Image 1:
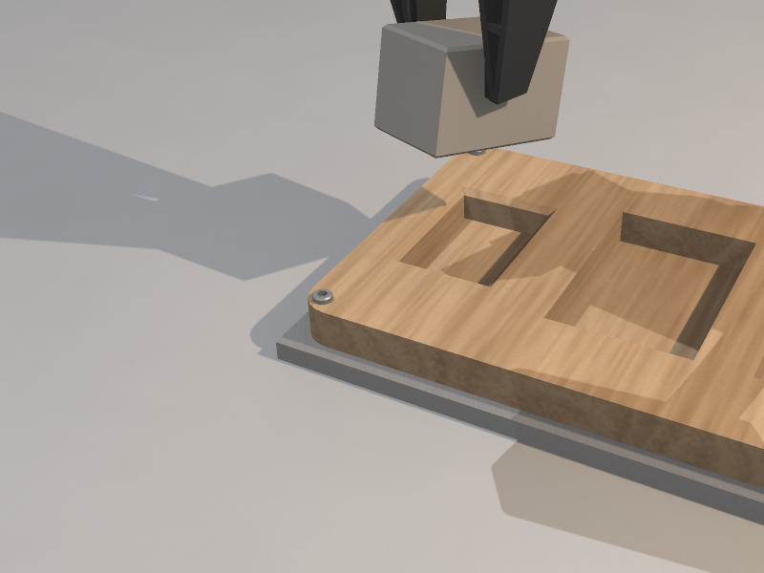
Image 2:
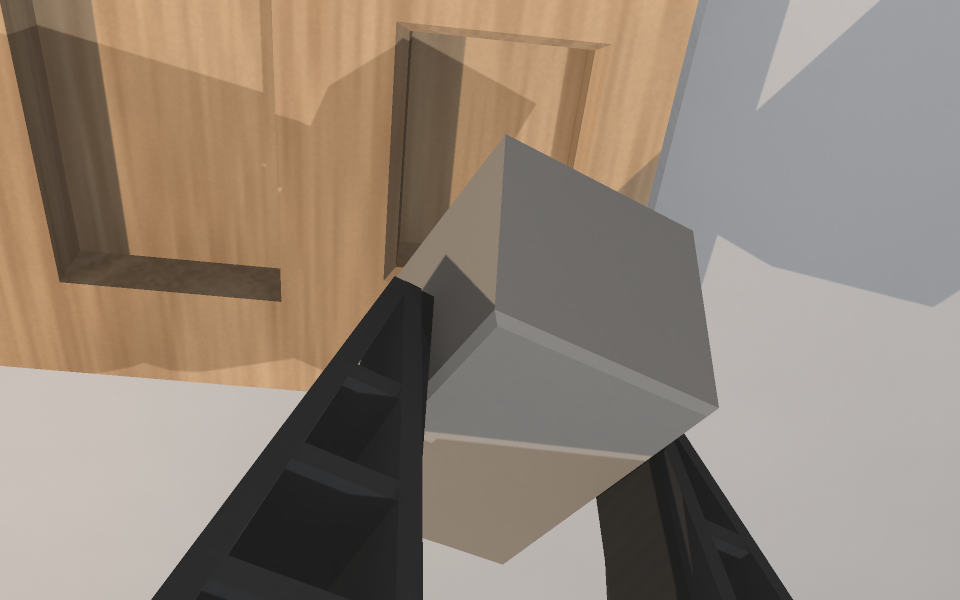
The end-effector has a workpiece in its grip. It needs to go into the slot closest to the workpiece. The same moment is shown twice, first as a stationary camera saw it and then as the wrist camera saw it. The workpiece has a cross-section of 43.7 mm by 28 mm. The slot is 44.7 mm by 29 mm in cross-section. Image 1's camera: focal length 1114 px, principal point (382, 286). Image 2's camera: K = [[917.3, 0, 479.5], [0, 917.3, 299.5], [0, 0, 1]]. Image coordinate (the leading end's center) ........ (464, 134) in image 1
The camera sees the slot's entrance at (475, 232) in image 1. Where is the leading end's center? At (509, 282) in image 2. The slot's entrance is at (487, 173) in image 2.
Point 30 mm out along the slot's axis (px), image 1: (476, 142)
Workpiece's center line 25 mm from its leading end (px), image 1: (475, 47)
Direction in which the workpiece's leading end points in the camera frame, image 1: [-0.08, 0.90, 0.43]
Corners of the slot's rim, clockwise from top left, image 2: (408, 35), (596, 55), (552, 287), (394, 273)
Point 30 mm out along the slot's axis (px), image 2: (486, 277)
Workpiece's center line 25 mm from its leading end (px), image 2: (502, 431)
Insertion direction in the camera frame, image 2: [0.01, -0.60, 0.80]
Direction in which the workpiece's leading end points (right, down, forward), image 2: [0.06, -0.73, 0.68]
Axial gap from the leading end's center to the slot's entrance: 3.3 cm
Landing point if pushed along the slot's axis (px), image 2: (506, 167)
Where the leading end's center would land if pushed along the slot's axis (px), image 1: (463, 232)
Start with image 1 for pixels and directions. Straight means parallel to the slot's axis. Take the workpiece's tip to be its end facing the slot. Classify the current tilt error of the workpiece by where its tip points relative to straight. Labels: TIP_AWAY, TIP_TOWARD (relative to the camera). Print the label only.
TIP_TOWARD
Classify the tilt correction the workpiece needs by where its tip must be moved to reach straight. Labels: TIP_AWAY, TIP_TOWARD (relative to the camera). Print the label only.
TIP_AWAY
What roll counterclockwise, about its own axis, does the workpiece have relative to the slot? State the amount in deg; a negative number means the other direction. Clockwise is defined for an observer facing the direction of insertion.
-25
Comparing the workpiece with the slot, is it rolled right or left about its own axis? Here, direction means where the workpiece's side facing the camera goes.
Left
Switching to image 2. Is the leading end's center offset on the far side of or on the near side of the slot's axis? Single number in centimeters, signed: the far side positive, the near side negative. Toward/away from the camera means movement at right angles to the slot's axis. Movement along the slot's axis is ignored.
-0.1
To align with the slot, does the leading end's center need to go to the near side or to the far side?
Far side
